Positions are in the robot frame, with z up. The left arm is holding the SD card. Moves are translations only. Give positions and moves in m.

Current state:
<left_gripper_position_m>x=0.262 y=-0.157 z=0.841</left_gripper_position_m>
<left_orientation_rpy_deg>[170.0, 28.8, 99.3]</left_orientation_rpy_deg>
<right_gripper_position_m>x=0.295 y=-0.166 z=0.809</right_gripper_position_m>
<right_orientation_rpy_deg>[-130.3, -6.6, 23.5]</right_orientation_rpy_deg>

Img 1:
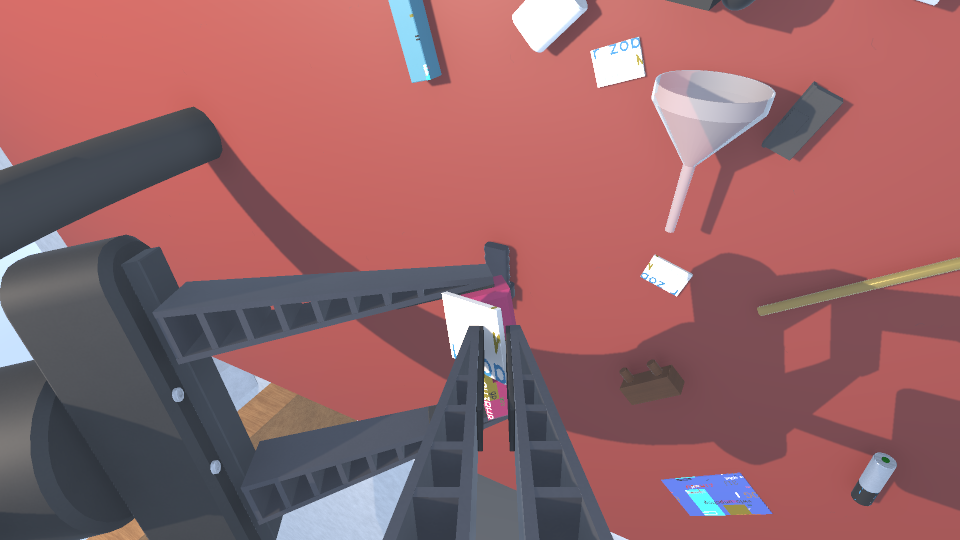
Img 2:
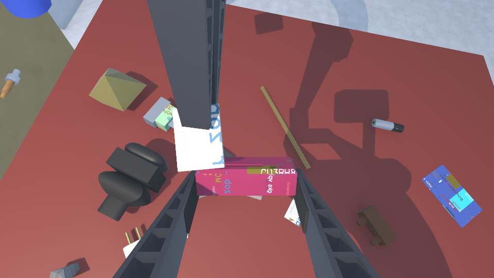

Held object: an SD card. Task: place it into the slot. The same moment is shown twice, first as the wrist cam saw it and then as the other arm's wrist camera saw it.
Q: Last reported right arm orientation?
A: [-130.3, -6.6, 23.5]
